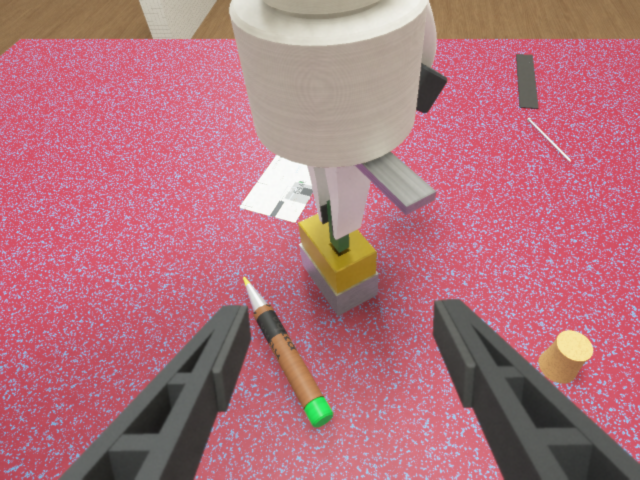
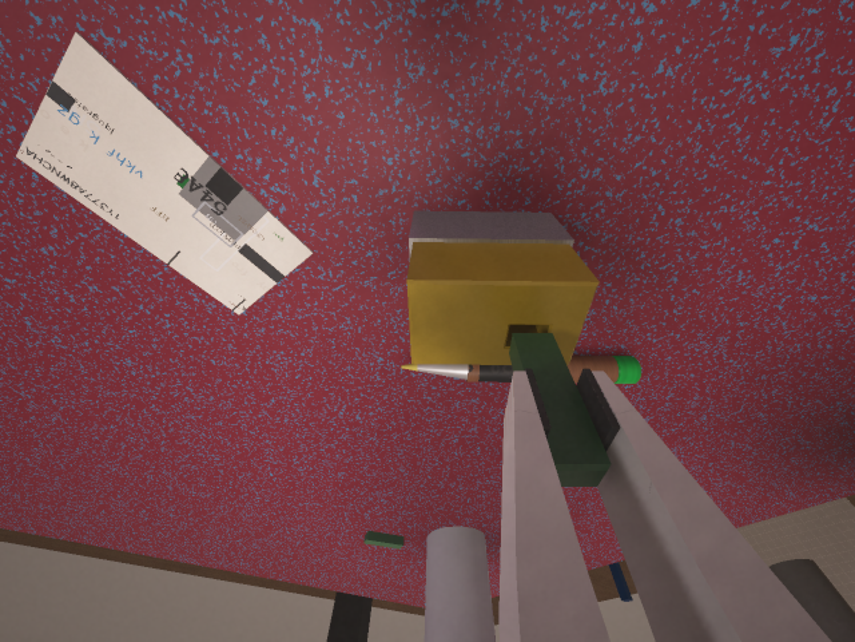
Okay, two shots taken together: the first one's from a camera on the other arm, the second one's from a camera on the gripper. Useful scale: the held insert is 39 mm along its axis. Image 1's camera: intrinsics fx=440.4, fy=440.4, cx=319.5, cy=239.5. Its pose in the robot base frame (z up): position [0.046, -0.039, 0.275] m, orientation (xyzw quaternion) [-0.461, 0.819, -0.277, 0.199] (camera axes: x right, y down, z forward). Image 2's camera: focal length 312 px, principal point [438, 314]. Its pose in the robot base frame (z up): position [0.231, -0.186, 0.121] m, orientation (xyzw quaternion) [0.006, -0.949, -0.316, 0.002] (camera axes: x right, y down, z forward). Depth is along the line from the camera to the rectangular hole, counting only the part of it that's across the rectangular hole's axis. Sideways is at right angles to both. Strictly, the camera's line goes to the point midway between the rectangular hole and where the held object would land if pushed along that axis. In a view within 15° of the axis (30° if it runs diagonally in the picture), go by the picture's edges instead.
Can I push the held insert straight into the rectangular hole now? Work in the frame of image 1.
Yes. It's lined up and straight, so guide it straight in.
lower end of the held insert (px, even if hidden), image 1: [339, 245]
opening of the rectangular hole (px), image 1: [339, 247]
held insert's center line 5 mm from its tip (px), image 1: [339, 240]
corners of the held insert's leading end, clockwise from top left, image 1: [331, 242], [340, 238], [347, 247], [339, 252]
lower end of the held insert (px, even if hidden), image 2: [529, 341]
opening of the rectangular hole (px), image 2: [527, 337]
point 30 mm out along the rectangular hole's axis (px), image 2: [558, 427]
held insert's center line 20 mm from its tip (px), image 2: [548, 397]
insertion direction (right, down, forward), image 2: [0.00, -0.60, 0.80]
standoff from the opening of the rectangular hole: 2.2 mm
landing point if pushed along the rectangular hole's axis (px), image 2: [527, 336]
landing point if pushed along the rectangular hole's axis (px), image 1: [339, 247]
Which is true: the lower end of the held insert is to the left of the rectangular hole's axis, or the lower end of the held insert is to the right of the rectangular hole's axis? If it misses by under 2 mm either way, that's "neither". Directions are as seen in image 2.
neither
